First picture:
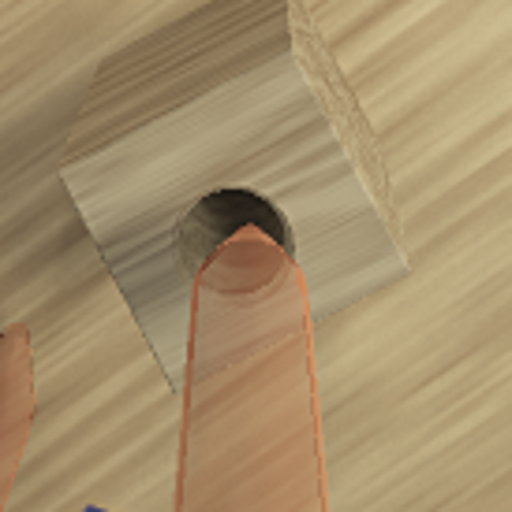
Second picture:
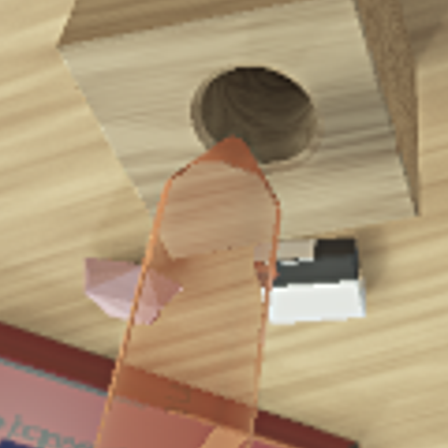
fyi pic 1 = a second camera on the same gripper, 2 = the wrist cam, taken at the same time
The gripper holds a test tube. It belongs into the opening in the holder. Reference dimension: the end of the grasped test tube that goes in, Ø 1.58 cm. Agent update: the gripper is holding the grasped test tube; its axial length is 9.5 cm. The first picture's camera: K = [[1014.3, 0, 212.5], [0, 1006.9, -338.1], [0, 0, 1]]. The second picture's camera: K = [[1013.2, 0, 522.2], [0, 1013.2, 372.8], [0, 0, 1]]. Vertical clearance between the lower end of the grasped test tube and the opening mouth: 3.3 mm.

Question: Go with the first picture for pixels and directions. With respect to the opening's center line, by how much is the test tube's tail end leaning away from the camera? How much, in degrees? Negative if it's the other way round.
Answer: 0
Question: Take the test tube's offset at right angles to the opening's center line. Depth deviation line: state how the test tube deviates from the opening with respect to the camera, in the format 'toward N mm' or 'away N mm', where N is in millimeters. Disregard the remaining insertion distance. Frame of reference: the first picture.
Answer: toward 3.3 mm
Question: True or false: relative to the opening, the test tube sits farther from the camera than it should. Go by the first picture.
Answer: False
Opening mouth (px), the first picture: (232,246)
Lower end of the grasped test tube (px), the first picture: (249,238)
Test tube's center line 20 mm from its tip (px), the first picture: (250,324)
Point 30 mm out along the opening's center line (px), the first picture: (227,385)
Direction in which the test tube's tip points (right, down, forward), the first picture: [0.03, 0.01, 1.00]
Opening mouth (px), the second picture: (258,121)
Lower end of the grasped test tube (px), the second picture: (233,148)
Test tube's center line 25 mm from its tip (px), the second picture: (211,263)
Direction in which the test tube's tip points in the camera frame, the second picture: [-0.08, -0.74, 0.67]
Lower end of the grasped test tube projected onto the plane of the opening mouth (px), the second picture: (236,135)
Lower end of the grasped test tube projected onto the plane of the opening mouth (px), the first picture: (249,225)
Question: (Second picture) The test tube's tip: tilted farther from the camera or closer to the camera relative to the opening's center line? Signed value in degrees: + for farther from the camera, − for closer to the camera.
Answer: 0
